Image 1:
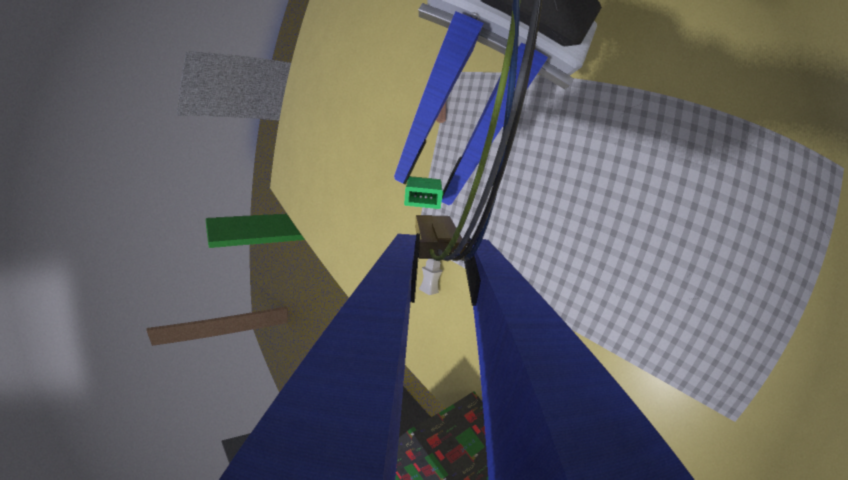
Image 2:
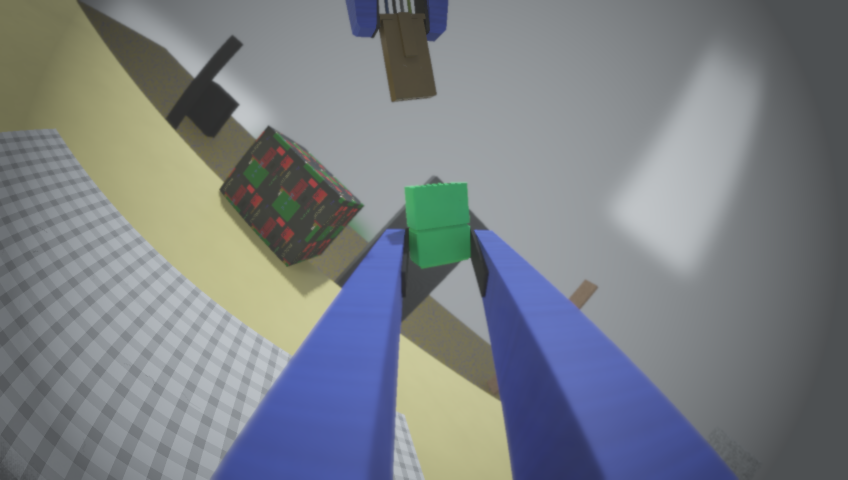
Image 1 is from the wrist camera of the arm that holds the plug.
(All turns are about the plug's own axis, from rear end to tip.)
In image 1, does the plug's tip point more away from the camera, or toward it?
away
